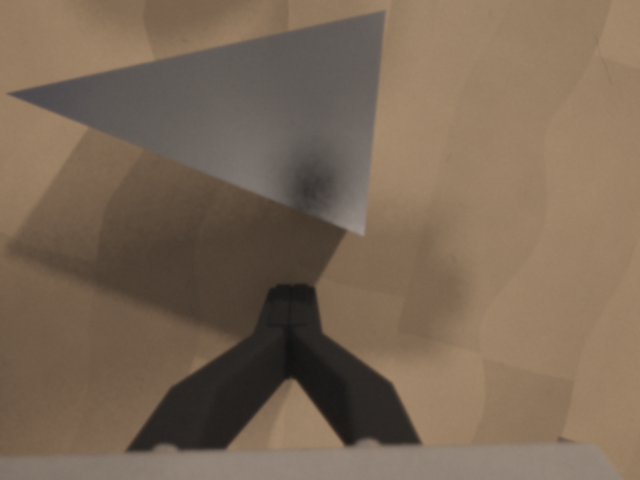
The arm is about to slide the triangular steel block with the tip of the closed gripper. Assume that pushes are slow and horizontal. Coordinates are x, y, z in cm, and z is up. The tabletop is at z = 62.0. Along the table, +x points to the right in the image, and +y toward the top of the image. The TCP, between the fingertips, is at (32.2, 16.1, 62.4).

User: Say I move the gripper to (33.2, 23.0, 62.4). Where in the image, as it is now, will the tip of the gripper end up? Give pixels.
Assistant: (320, 117)

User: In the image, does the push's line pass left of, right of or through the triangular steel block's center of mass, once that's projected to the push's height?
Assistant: Right of it

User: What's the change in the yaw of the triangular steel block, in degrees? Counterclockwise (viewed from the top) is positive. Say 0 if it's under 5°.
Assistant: 47

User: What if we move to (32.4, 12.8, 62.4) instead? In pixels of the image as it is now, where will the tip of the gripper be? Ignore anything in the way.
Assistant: (300, 396)

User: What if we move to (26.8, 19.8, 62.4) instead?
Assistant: (142, 209)
